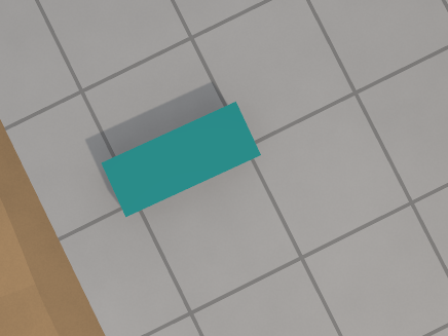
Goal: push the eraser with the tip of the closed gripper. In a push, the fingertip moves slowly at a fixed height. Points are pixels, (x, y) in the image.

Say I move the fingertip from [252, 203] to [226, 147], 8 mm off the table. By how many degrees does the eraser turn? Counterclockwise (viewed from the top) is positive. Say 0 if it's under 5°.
22
